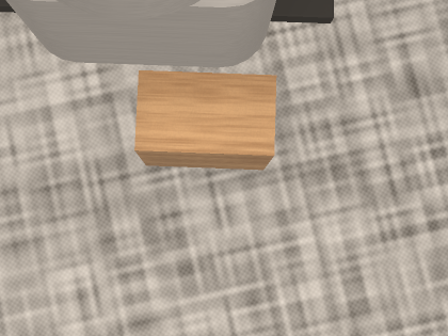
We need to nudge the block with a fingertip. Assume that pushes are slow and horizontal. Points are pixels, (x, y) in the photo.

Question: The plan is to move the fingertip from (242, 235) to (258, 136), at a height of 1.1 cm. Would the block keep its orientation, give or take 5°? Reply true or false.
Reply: false
